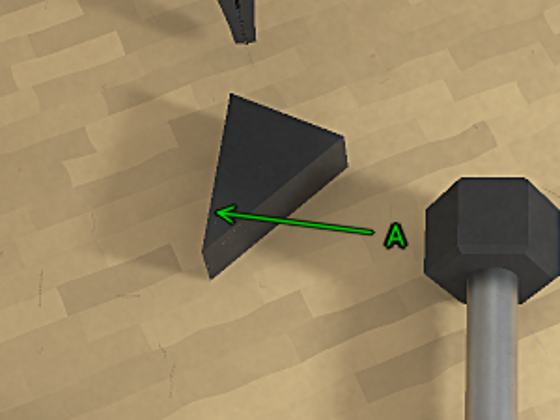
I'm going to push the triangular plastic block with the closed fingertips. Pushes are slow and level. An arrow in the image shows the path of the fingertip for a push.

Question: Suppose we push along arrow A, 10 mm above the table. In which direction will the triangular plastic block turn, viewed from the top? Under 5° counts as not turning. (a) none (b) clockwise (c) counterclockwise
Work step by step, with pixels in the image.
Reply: The push goes from [371, 232] to [218, 212].
In the image, it goes mostly left.
The center of mass is at [262, 174]. Projected to the push's height, it's at [263, 179].
The push's line passes below the center of mass.
Pushing left, below the center of mass, turns it clockwise.
Answer: b
